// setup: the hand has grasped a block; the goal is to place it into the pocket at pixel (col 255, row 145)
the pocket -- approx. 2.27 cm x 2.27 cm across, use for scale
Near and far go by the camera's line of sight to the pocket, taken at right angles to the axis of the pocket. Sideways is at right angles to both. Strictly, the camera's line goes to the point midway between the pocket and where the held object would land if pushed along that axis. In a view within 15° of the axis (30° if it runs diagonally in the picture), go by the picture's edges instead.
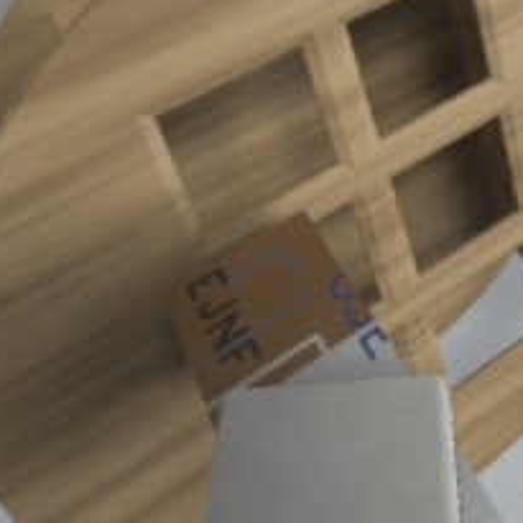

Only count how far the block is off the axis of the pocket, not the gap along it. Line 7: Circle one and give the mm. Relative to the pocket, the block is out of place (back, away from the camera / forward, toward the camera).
Back, away from the camera, 20 mm

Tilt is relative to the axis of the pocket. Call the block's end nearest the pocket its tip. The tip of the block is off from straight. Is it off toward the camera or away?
toward

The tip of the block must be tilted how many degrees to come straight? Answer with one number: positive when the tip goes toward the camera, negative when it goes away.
-8.3°

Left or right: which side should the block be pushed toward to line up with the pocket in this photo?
right
